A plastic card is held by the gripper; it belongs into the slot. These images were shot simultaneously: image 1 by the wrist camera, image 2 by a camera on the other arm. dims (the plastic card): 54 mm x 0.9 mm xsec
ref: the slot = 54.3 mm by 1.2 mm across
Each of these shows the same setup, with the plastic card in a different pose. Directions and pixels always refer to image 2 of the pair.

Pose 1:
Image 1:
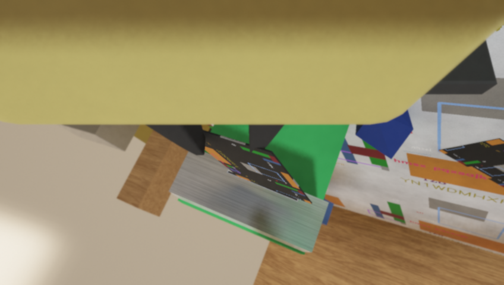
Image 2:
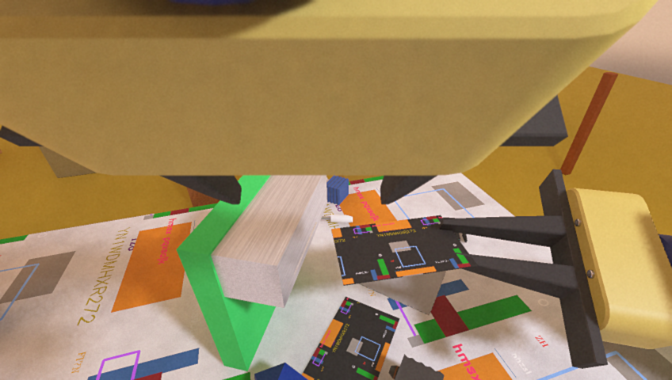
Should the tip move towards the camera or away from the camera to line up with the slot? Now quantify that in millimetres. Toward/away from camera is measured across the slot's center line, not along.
away, 9 mm
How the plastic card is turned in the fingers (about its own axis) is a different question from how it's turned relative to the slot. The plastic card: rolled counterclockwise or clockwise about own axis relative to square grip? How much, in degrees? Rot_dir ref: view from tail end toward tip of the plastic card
clockwise, 25.3 deg
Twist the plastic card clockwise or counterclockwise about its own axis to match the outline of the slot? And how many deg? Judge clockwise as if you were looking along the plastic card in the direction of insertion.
counterclockwise, 1.6 deg
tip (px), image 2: [336, 254]

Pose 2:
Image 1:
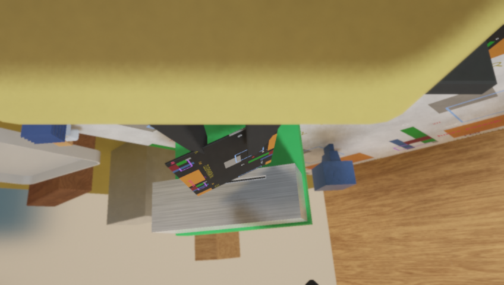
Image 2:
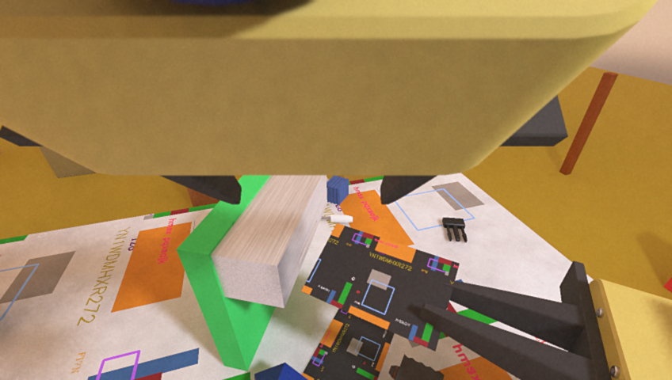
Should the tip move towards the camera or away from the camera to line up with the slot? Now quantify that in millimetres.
away, 7 mm
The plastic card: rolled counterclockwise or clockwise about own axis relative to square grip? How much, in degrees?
counterclockwise, 25.7 deg
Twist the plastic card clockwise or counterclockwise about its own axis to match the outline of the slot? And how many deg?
clockwise, 21.4 deg
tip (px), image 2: [320, 255]

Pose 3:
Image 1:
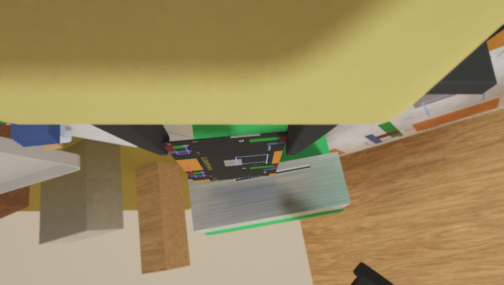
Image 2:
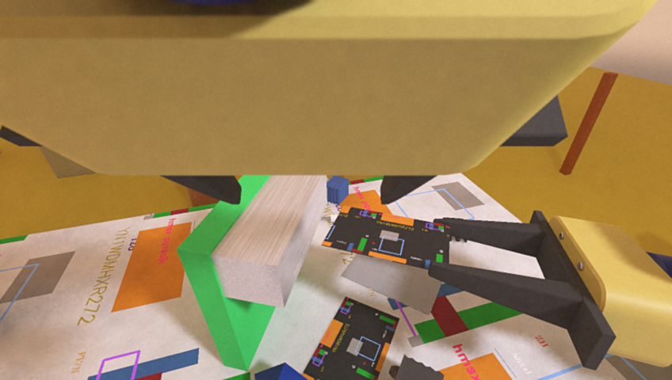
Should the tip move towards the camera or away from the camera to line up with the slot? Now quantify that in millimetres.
towards, 18 mm
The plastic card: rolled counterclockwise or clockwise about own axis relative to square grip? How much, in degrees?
counterclockwise, 5.3 deg
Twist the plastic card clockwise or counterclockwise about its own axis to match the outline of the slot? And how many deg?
counterclockwise, 4.2 deg
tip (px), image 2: [333, 223]
